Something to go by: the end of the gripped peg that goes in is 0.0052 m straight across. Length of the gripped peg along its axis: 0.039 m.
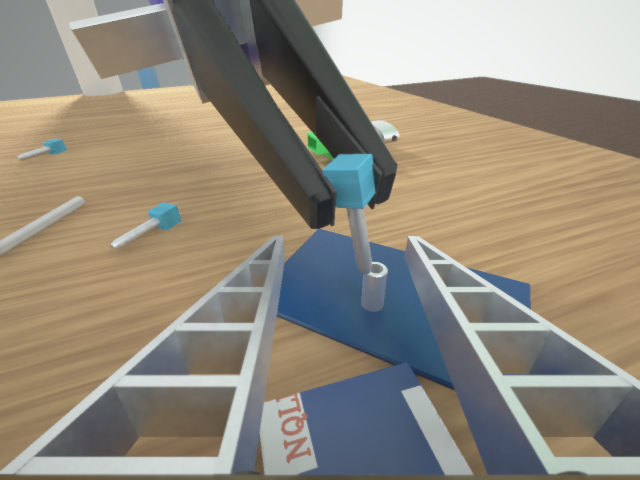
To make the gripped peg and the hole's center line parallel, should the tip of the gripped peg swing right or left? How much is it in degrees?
left, 10 degrees

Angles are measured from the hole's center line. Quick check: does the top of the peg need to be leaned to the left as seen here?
No.

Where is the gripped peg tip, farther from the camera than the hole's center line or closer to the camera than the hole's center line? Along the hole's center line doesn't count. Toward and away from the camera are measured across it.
closer

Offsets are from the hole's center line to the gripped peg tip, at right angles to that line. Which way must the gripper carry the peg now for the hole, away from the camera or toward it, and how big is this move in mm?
Away from the camera, 5.5 mm.

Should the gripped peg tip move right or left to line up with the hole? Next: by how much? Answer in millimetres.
right, 3.4 mm

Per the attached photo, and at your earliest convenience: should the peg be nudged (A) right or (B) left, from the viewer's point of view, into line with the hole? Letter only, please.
A
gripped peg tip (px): (365, 271)
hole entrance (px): (375, 268)
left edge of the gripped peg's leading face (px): (360, 271)
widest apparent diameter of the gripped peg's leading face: 10 px
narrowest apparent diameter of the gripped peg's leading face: 7 px
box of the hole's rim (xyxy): [368, 263, 383, 273]
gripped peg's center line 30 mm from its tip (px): (352, 191)
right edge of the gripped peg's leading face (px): (370, 270)
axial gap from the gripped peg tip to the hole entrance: 2.9 mm
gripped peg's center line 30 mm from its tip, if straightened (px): (371, 190)
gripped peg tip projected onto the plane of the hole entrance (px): (365, 277)
